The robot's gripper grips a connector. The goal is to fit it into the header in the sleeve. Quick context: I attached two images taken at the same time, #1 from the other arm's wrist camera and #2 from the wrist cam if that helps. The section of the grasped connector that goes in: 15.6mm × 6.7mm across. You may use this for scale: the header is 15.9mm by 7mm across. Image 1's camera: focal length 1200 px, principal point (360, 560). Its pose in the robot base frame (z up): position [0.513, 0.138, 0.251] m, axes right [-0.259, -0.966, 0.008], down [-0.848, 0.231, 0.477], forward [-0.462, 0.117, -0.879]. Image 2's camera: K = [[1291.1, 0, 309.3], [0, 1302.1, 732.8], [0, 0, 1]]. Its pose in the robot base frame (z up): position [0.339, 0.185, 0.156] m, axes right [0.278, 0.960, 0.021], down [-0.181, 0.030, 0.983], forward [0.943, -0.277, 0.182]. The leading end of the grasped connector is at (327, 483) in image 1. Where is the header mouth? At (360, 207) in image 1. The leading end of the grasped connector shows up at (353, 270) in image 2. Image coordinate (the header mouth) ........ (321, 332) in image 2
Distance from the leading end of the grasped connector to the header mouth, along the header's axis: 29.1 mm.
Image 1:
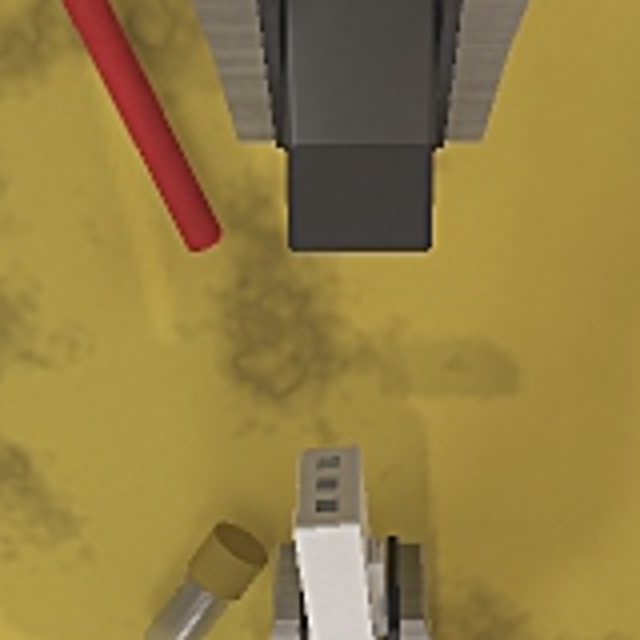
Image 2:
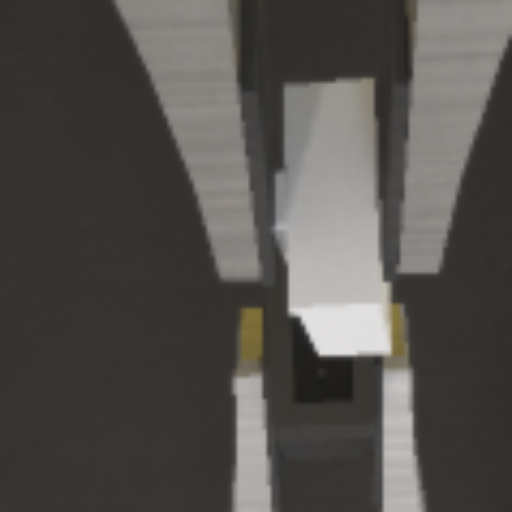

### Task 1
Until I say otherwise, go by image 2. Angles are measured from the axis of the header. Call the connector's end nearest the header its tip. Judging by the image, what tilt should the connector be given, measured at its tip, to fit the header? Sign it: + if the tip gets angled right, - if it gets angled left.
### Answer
-6°
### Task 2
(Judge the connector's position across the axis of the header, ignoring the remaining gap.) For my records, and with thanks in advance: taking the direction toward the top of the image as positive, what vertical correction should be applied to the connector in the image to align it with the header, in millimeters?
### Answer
+1.8 mm
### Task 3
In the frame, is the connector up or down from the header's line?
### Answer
It's down from the line in the frame.
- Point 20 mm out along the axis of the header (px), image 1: (360, 398)
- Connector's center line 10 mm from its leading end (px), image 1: (338, 559)
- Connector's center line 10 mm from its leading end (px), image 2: (343, 235)
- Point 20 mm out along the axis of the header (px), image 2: (318, 280)
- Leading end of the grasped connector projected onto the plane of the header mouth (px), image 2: (350, 347)
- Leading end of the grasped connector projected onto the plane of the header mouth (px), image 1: (322, 215)
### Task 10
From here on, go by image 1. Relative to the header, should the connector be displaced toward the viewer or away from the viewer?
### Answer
Away from the viewer
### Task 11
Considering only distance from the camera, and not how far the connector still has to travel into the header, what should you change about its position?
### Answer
Move it farther from the camera
